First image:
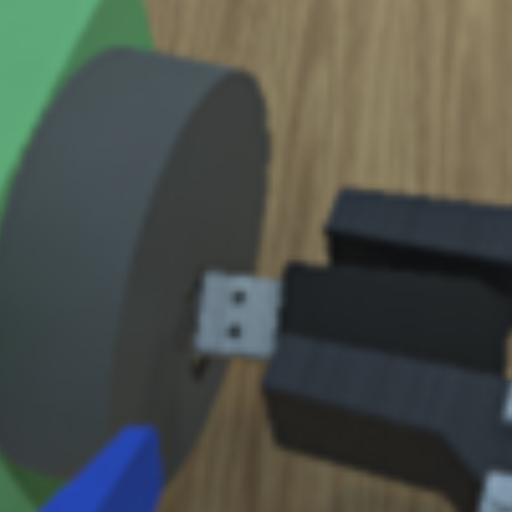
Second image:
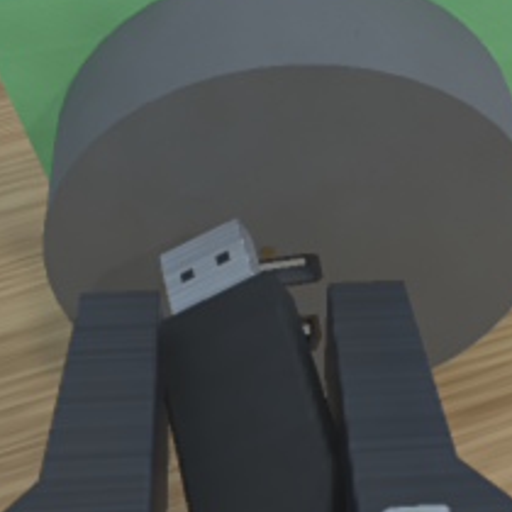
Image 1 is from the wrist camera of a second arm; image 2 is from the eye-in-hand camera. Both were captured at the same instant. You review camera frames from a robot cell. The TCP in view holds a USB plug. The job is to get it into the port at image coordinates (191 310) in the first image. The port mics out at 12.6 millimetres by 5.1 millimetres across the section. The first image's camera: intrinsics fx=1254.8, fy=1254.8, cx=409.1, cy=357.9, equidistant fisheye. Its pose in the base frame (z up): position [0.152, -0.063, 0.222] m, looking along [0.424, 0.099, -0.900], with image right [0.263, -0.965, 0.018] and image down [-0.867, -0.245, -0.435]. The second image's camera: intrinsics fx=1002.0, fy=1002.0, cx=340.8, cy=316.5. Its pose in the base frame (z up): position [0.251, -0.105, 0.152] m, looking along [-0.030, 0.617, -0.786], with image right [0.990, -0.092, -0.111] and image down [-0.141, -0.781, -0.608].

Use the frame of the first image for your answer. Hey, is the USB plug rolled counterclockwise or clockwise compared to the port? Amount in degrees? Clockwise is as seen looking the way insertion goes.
15° counterclockwise
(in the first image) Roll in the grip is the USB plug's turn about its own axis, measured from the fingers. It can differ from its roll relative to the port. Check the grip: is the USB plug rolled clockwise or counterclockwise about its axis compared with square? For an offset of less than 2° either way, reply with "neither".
counterclockwise
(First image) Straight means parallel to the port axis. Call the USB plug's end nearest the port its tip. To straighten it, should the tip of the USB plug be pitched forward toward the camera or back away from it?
The tip should be pitched back away from the camera.
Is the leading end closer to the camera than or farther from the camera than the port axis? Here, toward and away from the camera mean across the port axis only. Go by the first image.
closer
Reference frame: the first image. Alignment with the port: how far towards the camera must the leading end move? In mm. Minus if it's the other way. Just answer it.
-17
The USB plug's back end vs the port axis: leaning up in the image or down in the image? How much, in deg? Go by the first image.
9° up
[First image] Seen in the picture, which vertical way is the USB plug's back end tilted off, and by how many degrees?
Up, 9°
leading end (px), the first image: (201, 314)
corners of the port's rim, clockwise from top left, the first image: (202, 270), (205, 285), (180, 349), (176, 335)
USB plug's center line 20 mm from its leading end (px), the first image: (331, 326)
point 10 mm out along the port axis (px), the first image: (247, 324)
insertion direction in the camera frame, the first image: [-0.96, -0.24, 0.10]
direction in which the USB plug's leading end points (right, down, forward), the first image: [-1.00, -0.10, 0.00]
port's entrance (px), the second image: (274, 273)
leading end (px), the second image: (204, 245)
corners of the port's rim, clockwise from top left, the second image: (229, 268), (313, 256), (317, 278), (236, 290)
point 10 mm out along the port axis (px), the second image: (277, 325)
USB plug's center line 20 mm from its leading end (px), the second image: (235, 360)
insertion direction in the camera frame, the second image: [-0.09, -0.78, 0.62]
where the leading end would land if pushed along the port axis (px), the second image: (204, 210)
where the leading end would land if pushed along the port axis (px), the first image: (162, 304)
